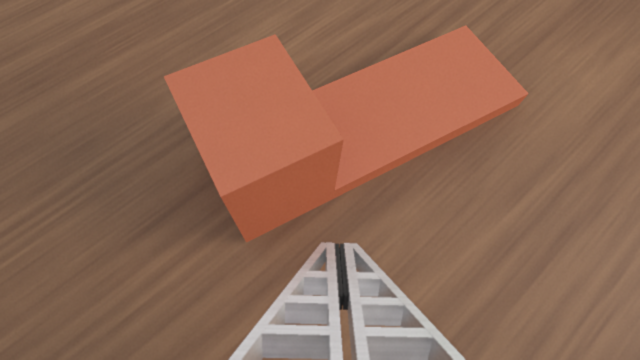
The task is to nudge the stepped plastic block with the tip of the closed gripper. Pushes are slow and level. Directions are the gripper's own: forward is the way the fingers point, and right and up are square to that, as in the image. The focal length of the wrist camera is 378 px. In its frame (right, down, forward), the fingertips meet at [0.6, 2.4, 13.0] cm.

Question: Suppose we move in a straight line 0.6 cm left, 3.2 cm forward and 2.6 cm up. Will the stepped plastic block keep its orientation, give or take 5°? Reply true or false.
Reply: true

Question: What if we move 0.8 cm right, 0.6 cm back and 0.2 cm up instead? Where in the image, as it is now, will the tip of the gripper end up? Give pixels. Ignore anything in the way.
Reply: [365, 256]

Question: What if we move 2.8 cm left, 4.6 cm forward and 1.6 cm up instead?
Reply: [271, 152]
